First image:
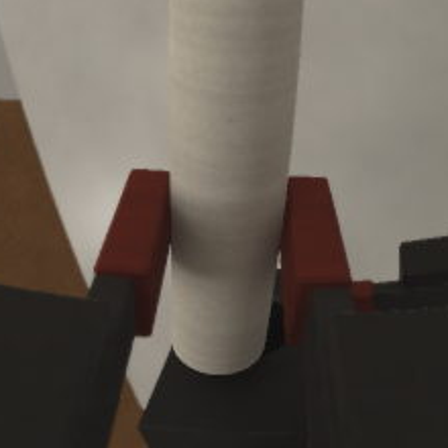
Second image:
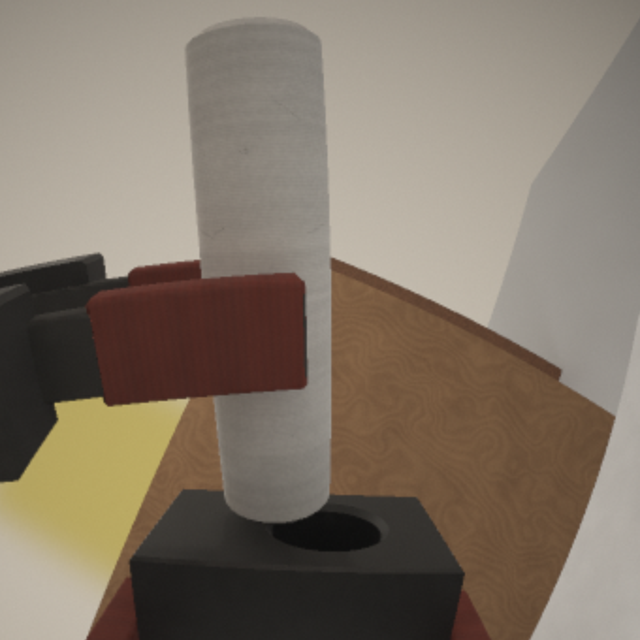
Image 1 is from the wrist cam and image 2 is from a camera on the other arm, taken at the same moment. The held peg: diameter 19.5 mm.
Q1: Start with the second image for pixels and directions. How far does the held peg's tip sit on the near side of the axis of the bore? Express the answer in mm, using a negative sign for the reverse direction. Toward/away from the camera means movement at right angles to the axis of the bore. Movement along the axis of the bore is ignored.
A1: -5
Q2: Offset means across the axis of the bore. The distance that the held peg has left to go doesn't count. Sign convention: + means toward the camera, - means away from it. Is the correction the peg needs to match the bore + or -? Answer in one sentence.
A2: The correction is +.
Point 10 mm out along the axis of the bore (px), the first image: (242, 292)
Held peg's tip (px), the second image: (277, 497)
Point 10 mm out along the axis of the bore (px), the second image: (330, 471)
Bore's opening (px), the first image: (250, 323)
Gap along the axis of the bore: 3 mm
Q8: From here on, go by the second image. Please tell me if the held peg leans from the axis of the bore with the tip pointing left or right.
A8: Right
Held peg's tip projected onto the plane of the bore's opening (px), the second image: (276, 512)
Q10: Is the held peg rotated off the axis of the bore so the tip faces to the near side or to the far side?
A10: Far side
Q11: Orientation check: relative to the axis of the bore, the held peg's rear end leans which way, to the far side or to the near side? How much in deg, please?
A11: 15 degrees to the near side
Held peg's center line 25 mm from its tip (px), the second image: (271, 370)
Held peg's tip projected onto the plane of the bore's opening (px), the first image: (221, 352)
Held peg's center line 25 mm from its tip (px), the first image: (224, 259)
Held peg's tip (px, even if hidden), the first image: (218, 343)
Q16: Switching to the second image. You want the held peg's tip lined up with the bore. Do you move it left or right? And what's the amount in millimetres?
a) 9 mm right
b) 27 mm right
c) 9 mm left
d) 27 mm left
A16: a
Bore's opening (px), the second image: (326, 524)
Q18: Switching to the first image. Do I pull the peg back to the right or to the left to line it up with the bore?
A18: right
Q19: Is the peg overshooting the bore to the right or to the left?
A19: left
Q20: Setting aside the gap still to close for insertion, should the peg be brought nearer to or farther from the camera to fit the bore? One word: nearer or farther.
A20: farther
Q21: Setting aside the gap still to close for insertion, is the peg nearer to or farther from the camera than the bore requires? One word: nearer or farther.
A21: nearer
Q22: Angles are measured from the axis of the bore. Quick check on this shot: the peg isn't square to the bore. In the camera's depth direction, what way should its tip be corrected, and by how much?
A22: Toward the camera, 8°
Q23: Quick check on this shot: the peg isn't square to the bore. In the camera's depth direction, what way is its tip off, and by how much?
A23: Away from the camera, 8°
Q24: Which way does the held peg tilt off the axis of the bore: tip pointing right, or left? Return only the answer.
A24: Left
